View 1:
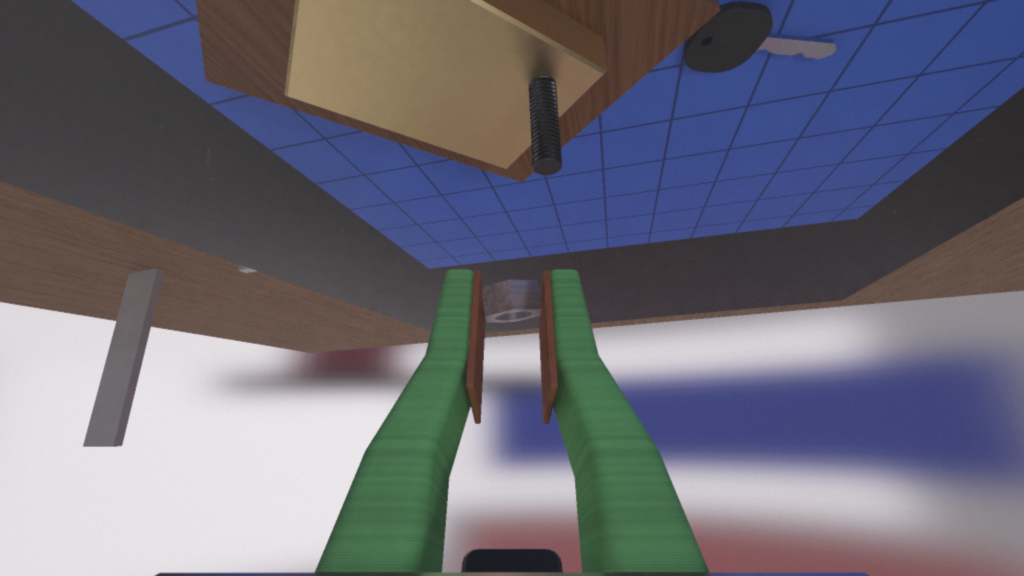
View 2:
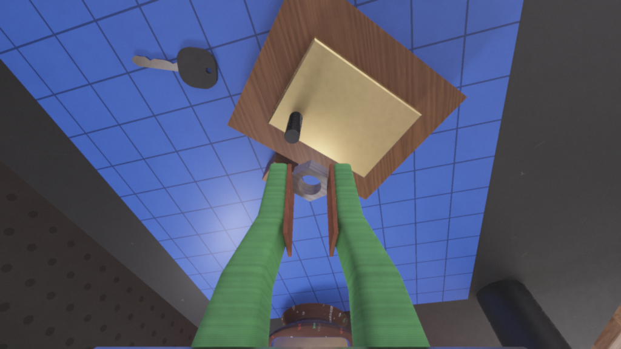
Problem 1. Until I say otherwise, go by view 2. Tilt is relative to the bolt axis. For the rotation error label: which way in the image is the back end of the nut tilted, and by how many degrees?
Left, 6°
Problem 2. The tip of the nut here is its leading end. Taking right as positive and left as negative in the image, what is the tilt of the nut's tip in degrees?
6°
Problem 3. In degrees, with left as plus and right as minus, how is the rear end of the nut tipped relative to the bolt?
+6°
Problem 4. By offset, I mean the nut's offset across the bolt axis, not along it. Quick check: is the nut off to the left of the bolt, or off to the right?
It's off to the right.
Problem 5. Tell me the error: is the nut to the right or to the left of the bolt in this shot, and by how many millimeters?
To the right, 10.7 millimeters
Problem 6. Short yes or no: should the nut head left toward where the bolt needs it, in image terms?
Yes
